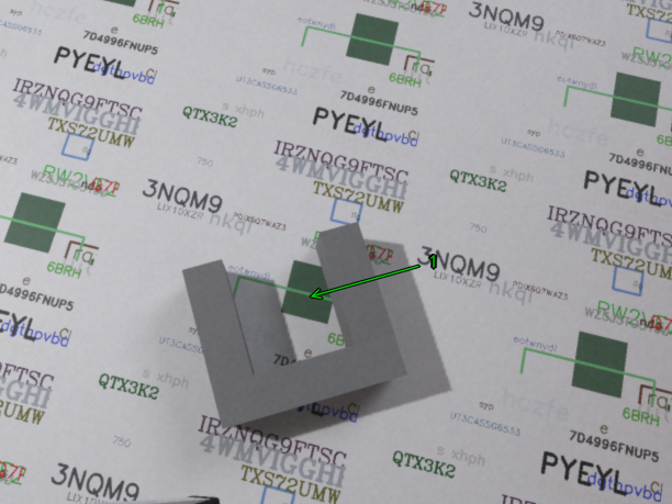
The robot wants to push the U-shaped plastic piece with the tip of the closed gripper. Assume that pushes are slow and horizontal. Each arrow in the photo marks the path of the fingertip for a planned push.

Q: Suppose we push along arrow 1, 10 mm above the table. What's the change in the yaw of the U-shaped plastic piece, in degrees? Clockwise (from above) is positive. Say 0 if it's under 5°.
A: -18
